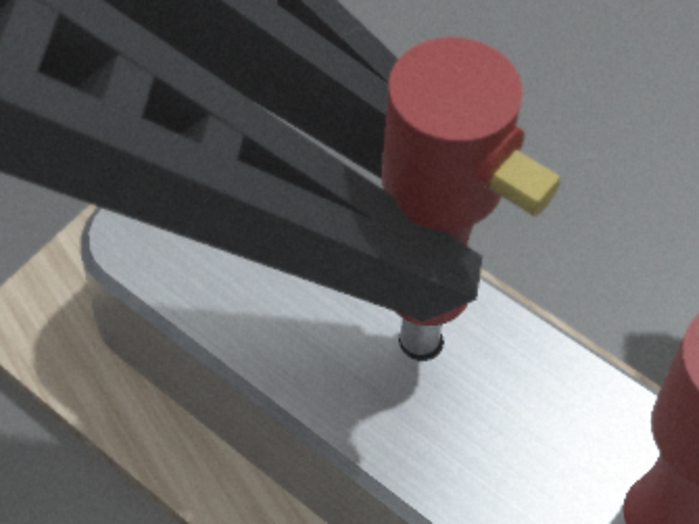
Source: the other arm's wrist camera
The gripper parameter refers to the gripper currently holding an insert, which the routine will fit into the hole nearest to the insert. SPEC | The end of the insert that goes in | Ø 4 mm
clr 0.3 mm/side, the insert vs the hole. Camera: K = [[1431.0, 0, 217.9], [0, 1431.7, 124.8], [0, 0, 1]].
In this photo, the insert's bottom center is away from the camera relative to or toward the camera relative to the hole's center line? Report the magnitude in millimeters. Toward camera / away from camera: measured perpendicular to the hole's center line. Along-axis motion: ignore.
0 mm
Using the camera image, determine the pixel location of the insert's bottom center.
(419, 337)
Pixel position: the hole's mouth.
(421, 341)
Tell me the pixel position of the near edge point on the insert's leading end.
(417, 355)
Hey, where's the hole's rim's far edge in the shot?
(424, 321)
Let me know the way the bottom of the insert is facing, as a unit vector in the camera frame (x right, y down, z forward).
[0.04, 0.60, 0.80]
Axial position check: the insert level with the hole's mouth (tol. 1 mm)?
Yes
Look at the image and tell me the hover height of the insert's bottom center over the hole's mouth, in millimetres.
0
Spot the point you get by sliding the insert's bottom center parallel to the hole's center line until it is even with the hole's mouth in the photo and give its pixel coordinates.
(419, 339)
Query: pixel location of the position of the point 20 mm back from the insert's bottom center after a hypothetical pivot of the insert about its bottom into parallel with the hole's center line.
(435, 229)
